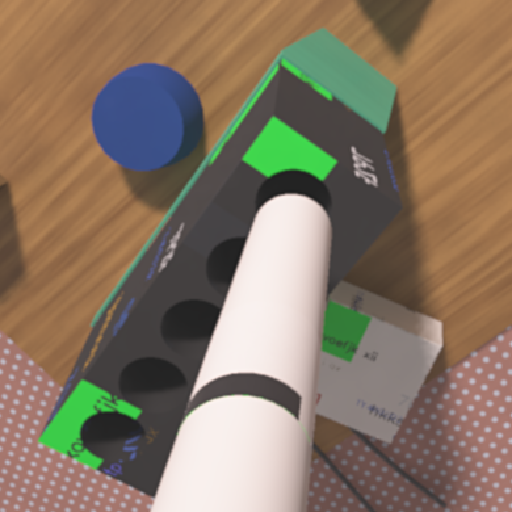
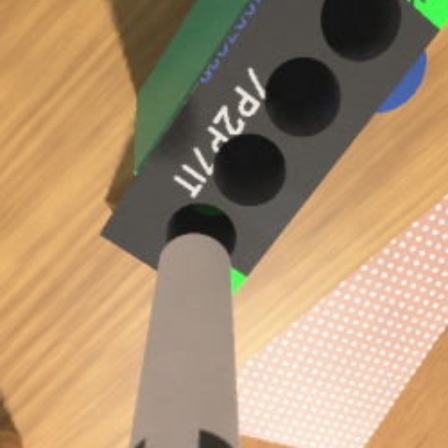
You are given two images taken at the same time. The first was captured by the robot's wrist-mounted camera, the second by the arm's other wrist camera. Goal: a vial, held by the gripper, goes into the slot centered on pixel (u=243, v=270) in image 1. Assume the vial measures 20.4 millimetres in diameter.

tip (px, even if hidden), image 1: x=292, y=230
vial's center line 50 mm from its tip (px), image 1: x=272, y=321
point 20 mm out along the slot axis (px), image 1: x=237, y=304
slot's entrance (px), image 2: x=249, y=170
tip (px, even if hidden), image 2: x=195, y=265
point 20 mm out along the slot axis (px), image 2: x=248, y=189
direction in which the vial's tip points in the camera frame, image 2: [-0.09, -0.51, 0.86]
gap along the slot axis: 20 mm
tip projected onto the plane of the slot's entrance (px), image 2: x=200, y=241
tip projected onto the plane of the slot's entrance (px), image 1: x=294, y=201

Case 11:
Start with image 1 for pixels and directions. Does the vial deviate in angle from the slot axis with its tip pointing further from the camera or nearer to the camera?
further

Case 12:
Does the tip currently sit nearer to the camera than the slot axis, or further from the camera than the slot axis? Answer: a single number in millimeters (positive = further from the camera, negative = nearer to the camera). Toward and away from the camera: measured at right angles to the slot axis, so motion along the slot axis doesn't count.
-24

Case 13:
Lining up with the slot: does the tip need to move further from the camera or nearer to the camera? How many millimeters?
further, 24 mm

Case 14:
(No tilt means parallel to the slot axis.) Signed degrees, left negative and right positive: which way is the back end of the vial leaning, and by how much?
-4°

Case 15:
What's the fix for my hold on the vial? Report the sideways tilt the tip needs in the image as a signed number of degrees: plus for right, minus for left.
-4°

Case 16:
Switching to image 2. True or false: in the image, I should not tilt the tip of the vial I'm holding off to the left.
True

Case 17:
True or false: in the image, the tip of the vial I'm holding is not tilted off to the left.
False
